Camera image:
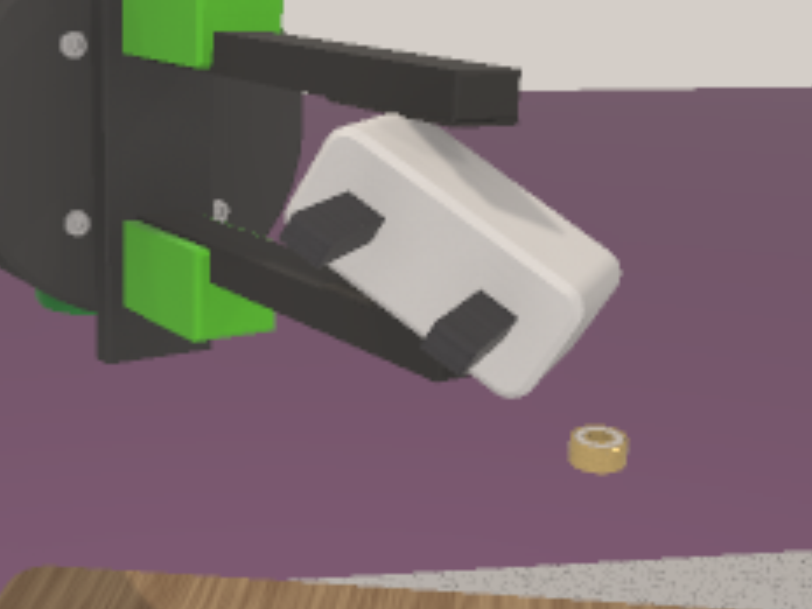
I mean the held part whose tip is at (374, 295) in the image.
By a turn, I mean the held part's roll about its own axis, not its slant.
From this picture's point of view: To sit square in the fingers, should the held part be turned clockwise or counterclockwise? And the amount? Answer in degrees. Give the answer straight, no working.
counterclockwise, 30 degrees

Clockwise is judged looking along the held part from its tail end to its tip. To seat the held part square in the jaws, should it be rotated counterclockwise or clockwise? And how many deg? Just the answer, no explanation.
clockwise, 30 degrees

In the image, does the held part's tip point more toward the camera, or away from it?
toward
